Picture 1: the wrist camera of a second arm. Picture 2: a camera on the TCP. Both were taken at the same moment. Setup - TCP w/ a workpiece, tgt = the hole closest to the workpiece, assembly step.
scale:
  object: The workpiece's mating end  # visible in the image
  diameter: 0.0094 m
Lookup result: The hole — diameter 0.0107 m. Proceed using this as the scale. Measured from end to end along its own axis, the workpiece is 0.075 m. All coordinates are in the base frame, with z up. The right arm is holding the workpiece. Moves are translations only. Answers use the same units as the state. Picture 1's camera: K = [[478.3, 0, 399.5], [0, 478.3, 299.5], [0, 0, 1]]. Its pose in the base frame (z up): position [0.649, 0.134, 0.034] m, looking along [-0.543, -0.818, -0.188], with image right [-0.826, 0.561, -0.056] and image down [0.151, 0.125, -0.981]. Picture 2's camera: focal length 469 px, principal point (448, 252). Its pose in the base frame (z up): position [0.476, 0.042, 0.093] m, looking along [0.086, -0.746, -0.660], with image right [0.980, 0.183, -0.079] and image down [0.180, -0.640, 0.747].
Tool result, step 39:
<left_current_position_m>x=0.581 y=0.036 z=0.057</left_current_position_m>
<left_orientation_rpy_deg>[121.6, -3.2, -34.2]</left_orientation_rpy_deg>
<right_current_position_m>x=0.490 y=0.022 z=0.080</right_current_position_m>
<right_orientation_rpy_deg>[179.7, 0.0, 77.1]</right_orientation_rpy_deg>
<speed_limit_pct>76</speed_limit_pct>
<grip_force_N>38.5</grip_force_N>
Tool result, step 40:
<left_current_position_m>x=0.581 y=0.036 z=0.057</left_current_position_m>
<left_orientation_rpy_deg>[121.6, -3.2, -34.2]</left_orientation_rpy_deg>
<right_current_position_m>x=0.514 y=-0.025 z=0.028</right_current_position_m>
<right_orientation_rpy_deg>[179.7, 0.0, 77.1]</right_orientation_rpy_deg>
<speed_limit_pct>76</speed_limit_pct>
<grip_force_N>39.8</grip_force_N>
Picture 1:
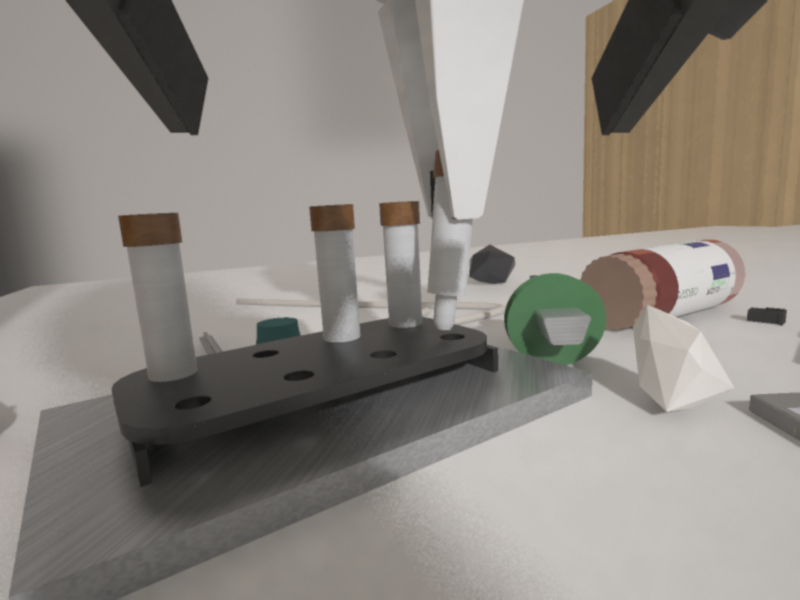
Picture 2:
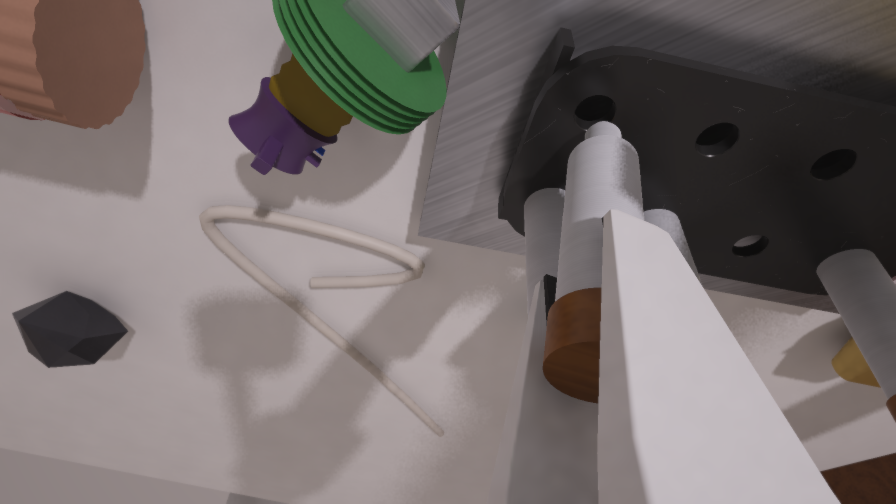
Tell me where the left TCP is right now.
x=0.581 y=0.036 z=0.057

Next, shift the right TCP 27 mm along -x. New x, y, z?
x=0.487 y=-0.025 z=0.028

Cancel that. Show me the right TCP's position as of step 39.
x=0.490 y=0.022 z=0.080
